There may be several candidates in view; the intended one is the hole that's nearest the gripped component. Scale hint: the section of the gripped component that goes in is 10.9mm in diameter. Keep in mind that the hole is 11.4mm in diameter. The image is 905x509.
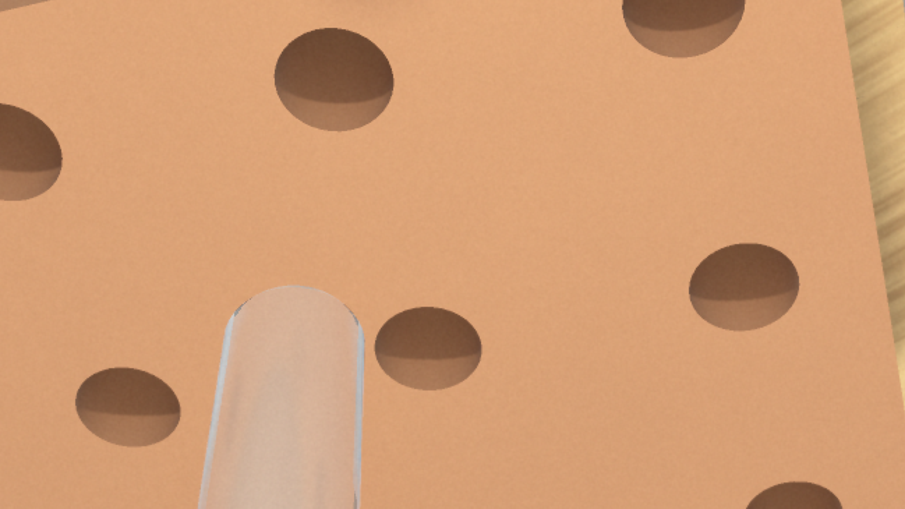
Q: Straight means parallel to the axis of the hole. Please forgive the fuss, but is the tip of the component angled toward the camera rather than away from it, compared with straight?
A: No
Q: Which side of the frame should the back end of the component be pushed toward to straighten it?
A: Left
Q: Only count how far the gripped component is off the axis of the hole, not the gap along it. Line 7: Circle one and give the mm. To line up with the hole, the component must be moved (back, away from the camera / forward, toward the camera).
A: Forward, toward the camera, 2.3 mm
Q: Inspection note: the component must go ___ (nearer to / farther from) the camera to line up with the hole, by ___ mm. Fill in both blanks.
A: Nearer to, 2.3 mm
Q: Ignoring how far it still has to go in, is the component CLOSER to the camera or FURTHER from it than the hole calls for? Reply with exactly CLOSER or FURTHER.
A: FURTHER
